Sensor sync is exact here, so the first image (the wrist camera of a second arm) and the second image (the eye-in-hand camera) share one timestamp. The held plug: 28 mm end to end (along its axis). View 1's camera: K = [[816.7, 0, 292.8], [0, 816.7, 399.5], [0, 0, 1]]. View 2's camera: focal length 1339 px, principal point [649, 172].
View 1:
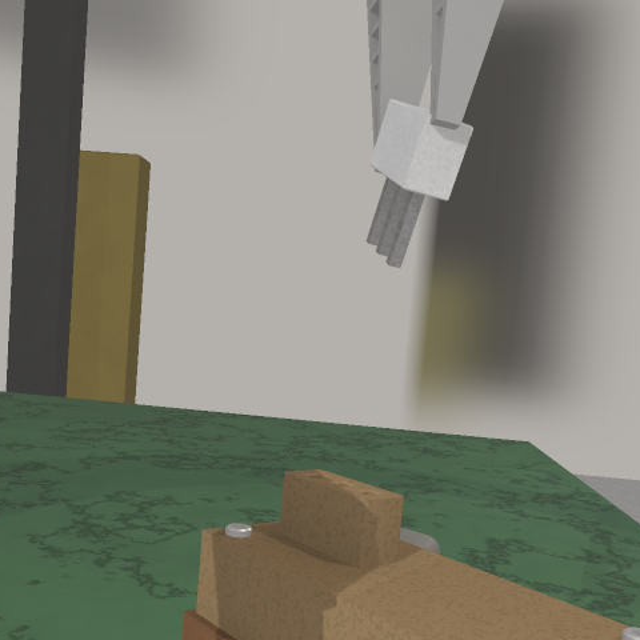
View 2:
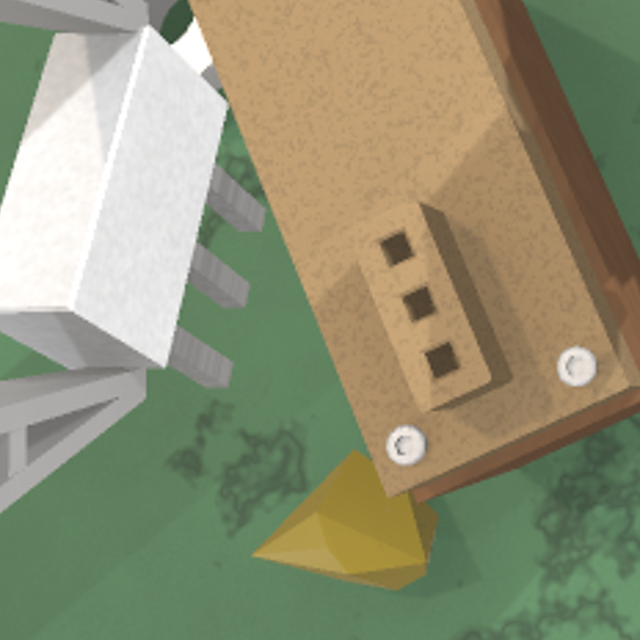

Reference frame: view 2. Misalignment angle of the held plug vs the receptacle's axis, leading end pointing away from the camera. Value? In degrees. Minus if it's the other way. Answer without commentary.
-10
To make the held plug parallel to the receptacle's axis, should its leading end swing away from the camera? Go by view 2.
yes
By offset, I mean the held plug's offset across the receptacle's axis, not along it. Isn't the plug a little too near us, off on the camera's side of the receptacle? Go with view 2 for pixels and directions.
No
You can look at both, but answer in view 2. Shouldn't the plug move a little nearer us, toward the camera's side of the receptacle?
Yes
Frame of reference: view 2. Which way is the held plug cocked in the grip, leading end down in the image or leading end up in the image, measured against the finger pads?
down
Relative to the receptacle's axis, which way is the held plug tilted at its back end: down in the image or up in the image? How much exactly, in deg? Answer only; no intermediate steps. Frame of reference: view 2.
up, 17°
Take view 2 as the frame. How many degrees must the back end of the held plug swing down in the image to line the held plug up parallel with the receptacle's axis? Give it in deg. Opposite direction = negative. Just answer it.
17
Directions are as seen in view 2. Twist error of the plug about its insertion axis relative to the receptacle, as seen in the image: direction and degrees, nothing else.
clockwise 25°
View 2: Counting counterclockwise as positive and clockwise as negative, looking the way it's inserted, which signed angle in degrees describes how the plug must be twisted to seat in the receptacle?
25°
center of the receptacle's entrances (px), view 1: [341, 483]
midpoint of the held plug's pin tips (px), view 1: [382, 254]
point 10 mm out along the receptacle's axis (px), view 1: [346, 435]
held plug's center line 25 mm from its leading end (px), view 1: [423, 128]
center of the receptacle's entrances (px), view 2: [418, 304]
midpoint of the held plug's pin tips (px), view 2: [236, 295]
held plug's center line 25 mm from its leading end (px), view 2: [84, 180]
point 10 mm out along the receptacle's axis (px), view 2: [395, 300]
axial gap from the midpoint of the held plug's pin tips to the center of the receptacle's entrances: 4.71 cm
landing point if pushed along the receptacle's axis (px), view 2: [383, 315]
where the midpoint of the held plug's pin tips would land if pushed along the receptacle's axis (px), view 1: [360, 482]
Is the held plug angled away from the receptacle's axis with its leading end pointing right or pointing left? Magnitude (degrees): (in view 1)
left, 13°
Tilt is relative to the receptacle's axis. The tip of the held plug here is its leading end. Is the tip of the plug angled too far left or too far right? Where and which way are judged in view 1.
Too far left
